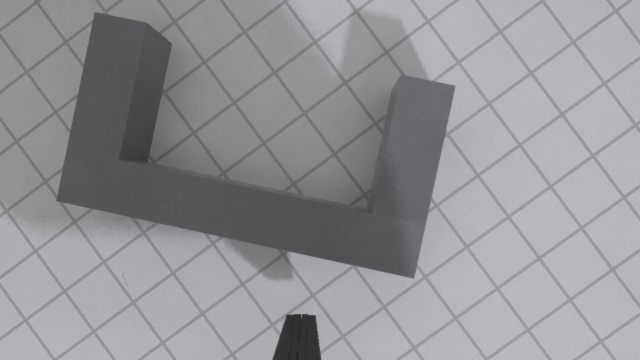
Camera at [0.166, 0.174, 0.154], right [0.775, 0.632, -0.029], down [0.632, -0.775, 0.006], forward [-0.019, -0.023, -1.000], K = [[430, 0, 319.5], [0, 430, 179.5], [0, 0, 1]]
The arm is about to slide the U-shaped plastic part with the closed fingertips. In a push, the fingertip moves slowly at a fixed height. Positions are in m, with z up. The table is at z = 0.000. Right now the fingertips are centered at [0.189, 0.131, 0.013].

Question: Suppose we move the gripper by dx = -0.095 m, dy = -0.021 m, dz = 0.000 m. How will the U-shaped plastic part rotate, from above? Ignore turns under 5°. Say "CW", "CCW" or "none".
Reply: none
